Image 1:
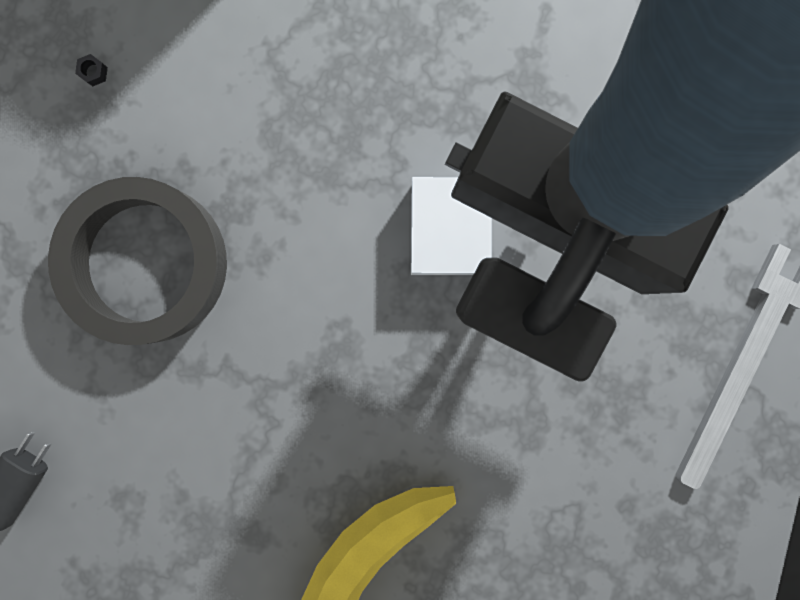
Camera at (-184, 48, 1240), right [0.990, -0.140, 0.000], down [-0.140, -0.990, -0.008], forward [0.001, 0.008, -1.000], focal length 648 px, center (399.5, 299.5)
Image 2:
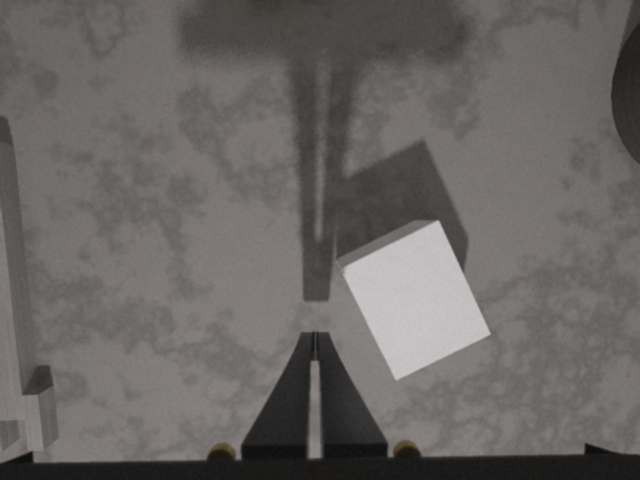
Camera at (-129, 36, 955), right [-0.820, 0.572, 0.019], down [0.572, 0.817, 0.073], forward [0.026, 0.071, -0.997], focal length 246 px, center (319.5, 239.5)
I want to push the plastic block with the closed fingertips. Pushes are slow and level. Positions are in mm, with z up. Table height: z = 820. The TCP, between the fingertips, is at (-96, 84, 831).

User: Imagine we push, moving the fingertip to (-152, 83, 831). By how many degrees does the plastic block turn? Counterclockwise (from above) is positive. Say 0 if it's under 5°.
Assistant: -29
